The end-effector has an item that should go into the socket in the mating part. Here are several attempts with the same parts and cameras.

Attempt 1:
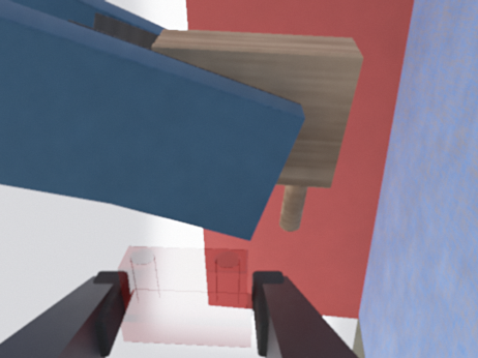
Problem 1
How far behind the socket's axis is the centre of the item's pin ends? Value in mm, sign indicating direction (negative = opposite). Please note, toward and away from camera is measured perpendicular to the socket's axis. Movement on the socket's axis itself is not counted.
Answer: -1.3
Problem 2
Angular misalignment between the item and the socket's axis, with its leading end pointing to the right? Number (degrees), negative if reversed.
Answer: -2
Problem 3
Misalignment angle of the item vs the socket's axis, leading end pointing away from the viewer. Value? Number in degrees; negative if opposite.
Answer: 9
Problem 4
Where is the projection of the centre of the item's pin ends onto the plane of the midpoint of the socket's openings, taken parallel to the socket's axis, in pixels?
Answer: (242, 259)
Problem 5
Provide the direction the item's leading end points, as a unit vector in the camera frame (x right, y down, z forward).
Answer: [-0.03, 0.73, 0.68]

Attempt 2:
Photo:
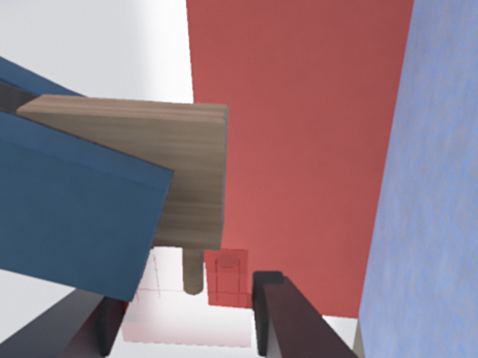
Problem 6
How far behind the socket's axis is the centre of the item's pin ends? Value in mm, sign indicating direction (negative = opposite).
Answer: -10.0
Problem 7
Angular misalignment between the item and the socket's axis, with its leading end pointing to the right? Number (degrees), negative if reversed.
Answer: -2
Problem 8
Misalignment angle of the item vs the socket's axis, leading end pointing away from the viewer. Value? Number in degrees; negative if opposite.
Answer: 1
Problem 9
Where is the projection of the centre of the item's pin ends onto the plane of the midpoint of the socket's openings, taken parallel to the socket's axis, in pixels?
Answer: (146, 289)
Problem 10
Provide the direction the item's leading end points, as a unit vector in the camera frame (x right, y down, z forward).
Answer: [-0.04, 0.83, 0.56]

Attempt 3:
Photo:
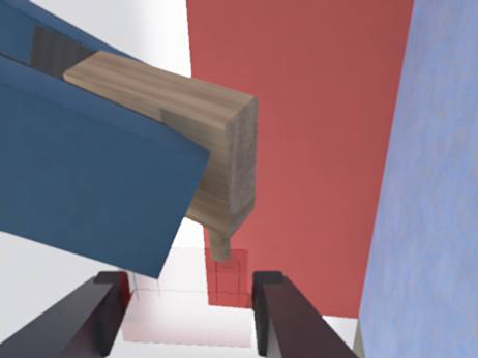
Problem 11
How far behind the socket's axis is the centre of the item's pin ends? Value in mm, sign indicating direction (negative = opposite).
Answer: 0.1
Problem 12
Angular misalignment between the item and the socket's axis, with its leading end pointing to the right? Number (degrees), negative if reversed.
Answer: 4
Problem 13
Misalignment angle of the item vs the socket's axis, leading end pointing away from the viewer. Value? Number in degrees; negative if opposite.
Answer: 17
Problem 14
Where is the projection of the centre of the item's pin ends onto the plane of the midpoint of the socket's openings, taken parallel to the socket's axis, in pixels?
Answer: (185, 257)
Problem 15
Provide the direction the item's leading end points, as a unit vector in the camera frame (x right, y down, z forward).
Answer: [0.04, 0.62, 0.78]

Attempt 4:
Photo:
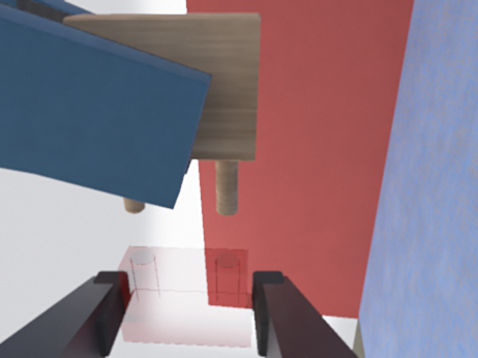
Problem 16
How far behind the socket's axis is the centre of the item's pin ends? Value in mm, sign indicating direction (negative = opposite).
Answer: 0.0
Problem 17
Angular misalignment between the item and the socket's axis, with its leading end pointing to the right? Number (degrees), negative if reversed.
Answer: 0
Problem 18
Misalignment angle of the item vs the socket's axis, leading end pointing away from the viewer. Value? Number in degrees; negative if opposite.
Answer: 0
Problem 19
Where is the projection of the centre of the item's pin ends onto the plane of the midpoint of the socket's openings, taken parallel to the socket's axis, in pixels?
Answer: (184, 257)
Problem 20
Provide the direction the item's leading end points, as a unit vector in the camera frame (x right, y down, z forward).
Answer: [0.01, 0.83, 0.55]

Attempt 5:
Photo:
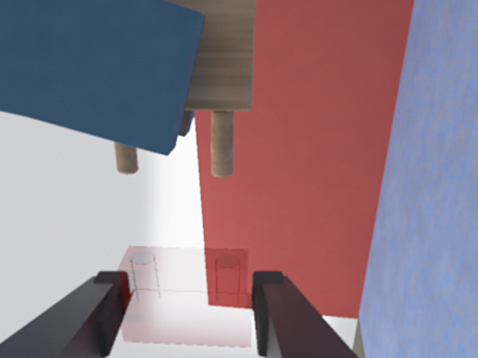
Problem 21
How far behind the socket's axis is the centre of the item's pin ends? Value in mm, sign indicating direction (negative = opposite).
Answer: 2.4
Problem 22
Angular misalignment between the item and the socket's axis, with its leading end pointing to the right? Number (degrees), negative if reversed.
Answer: -2
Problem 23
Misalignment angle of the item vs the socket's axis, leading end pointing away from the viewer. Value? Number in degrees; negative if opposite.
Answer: -8
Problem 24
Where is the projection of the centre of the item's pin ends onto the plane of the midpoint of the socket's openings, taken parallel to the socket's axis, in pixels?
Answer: (181, 252)
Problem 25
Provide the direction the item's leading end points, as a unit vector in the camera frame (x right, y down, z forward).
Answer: [-0.01, 0.90, 0.43]

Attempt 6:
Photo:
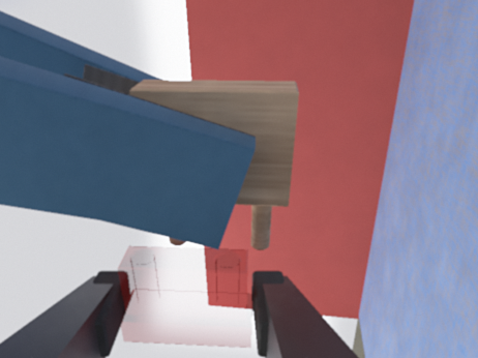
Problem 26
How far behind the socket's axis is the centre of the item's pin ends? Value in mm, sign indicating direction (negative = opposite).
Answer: 4.4
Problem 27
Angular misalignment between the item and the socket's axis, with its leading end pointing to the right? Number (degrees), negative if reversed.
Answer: 0
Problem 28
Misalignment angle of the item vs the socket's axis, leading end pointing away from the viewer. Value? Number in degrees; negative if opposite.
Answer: 0
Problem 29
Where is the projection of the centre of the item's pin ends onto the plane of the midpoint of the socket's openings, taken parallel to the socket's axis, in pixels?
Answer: (218, 245)
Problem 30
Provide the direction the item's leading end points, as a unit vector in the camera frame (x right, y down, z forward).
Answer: [0.01, 0.83, 0.55]

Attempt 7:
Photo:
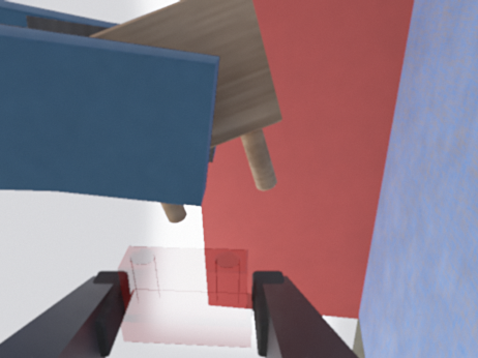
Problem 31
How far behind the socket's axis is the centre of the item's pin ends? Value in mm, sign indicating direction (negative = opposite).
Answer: -1.2
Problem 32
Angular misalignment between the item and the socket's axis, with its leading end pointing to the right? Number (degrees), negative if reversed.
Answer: 18
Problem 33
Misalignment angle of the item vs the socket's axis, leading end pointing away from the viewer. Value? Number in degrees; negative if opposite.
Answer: -3
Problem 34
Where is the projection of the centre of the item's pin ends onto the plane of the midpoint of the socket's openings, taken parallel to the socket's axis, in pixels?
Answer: (223, 259)
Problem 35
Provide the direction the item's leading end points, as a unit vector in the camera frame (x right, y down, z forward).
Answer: [0.32, 0.80, 0.50]

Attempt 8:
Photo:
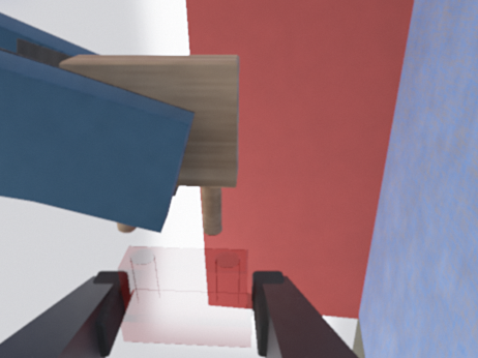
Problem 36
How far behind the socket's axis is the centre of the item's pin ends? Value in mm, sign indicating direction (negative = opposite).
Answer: 3.9
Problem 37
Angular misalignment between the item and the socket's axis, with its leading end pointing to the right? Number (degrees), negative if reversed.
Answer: 0
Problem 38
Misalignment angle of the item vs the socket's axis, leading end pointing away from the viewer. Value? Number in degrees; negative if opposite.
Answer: 0
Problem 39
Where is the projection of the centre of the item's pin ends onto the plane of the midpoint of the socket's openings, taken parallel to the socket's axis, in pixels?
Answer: (171, 250)
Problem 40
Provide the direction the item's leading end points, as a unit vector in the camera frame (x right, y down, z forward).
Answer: [0.01, 0.83, 0.55]
